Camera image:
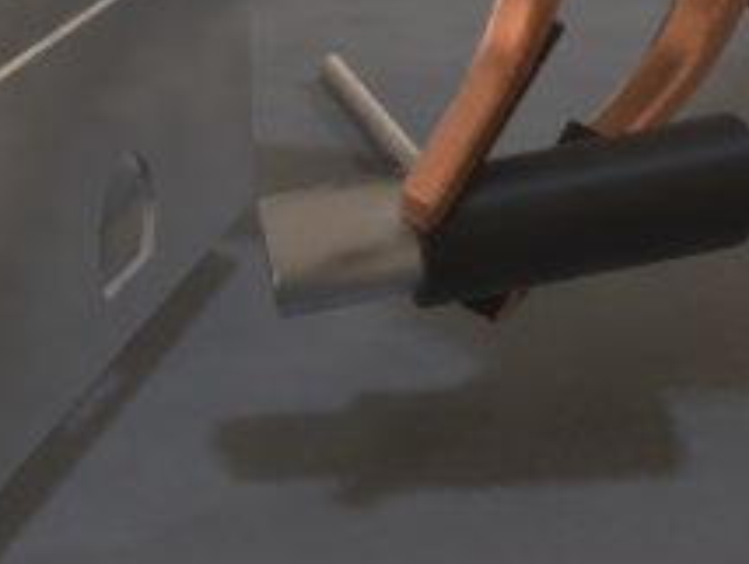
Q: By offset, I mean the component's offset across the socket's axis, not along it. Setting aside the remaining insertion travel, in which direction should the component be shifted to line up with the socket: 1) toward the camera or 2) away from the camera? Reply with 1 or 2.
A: 2
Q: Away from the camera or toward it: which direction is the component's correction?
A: Away from the camera.
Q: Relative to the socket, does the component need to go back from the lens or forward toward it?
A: Back from the lens, 8.0 mm.
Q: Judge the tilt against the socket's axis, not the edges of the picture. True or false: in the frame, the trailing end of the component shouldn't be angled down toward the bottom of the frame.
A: False
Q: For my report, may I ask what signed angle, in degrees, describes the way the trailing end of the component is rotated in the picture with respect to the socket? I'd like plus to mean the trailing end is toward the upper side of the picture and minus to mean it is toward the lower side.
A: +17°
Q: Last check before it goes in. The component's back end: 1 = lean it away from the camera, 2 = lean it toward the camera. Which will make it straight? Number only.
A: 2
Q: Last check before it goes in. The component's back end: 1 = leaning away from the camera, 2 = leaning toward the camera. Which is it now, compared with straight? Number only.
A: 1
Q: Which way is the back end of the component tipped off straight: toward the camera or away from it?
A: The back end is tipped away from the camera.
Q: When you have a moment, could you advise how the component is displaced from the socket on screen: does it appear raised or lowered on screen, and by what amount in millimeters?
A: Lowered, 3.9 mm
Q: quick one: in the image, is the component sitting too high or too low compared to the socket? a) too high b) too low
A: b
